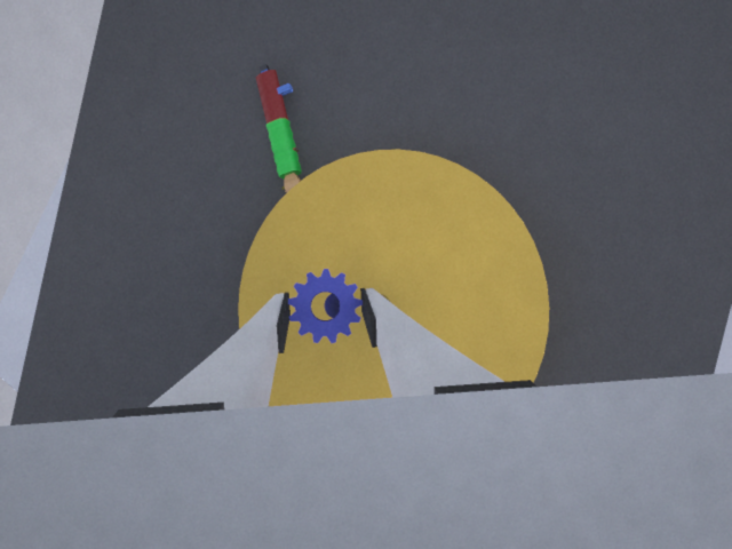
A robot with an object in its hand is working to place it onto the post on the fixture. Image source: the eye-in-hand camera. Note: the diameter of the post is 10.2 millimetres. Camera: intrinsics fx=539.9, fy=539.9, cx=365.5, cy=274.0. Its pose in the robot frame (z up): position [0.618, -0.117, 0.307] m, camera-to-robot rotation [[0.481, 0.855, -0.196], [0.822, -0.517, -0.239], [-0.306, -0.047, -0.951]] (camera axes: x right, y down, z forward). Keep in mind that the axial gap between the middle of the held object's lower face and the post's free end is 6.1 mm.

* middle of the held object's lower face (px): (325, 306)
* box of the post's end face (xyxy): [324, 292, 349, 318]
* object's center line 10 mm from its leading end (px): (325, 306)
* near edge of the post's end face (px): (349, 305)
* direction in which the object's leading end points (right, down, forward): [-0.07, 0.05, 1.00]
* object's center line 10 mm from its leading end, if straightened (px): (314, 306)
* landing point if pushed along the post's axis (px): (331, 305)
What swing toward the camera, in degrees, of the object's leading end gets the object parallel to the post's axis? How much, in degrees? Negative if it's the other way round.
22
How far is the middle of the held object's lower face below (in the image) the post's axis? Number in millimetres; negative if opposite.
0.1
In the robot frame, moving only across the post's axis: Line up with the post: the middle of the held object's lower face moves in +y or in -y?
+y
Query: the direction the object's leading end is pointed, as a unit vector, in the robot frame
[-0.19, -0.33, -0.93]
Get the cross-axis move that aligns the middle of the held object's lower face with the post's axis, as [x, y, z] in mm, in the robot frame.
[1.0, 1.9, 0.0]
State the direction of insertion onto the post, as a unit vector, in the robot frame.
[0.00, 0.00, -1.00]
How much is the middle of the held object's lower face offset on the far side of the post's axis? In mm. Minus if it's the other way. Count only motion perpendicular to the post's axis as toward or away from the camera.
2.1
